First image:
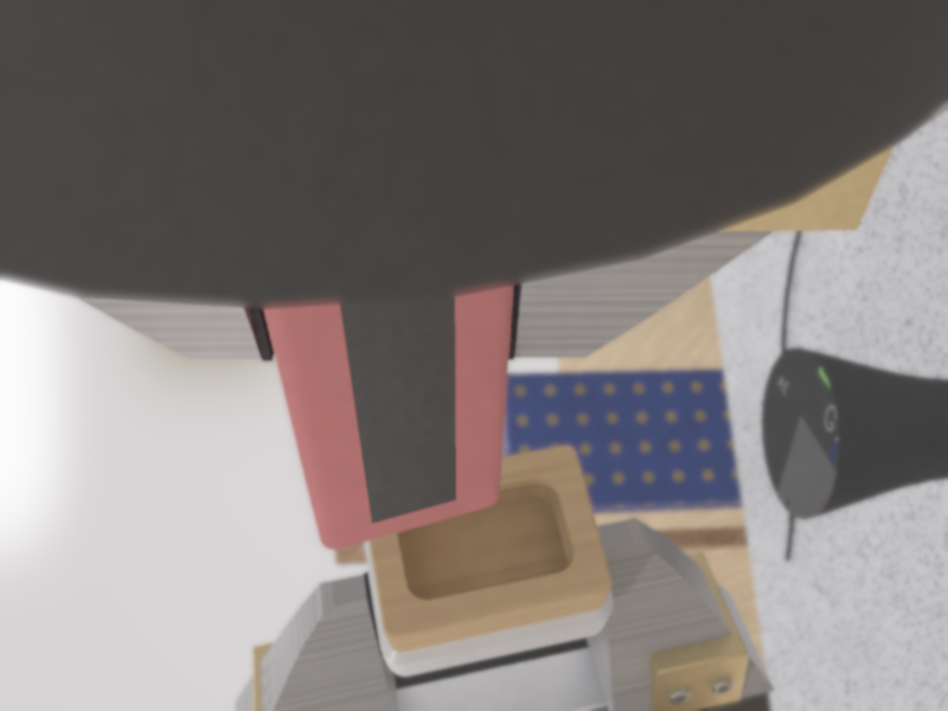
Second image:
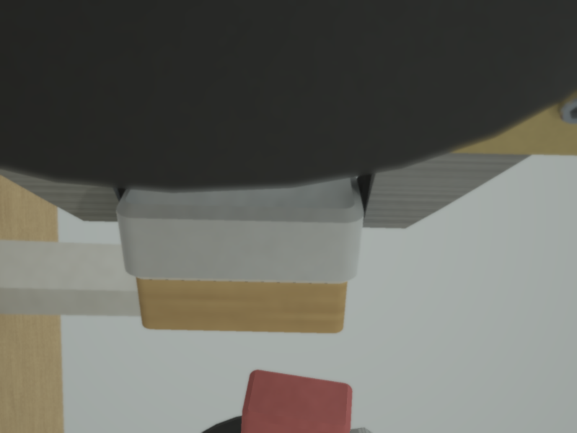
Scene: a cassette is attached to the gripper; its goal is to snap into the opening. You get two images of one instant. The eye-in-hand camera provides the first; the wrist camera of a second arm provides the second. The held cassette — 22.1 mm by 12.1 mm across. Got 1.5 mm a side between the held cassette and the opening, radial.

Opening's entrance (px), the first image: (484, 536)
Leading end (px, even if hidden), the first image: (402, 490)
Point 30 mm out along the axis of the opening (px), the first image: (484, 463)
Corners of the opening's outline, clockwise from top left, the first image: (392, 505), (554, 473), (579, 568), (409, 604)
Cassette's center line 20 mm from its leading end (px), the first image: (393, 394)
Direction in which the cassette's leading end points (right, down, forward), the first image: [-0.01, 0.62, 0.79]
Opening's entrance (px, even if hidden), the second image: (247, 289)
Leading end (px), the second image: (299, 397)
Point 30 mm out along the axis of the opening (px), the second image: (248, 405)
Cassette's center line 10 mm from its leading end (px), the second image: (294, 423)
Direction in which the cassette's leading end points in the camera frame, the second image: [0.08, -0.76, -0.65]
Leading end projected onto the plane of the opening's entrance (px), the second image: (303, 291)
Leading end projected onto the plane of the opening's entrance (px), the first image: (415, 552)
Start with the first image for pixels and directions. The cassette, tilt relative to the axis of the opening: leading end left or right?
Left
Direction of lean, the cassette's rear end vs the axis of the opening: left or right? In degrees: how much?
2° right
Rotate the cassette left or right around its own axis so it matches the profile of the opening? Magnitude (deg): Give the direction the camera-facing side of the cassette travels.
6° left
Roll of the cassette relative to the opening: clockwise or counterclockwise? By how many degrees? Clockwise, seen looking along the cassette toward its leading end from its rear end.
6° counterclockwise
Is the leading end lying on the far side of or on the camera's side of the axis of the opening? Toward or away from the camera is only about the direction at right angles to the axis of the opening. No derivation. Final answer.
Camera's side
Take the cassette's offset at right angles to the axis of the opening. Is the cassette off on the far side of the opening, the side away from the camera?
No
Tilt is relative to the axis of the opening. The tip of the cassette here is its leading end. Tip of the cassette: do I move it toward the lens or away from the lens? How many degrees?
Away from the lens, 11°
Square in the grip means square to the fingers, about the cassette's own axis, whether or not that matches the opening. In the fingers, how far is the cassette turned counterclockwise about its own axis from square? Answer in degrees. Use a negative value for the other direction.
17
